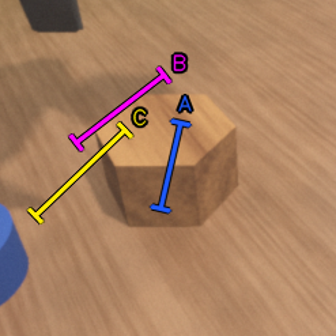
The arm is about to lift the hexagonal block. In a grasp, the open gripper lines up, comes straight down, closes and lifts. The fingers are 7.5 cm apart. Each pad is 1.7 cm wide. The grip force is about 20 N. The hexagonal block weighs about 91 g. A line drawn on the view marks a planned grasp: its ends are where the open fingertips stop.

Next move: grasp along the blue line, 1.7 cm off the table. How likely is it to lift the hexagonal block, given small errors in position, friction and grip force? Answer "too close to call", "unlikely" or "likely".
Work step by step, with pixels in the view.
Open fingertips: [180, 123] and [160, 208]
Way in: clear.
The fingers overlap it by 2.4 cm from their tips.
Width at the pads: 6.4 cm
Once gripped, the pads press on it head-on.
Weight: about 91 g
Center of mass: [169, 157], 0.2 cm horizontally from the middle of where it's gripped
The pads can hold that.
Answer: likely
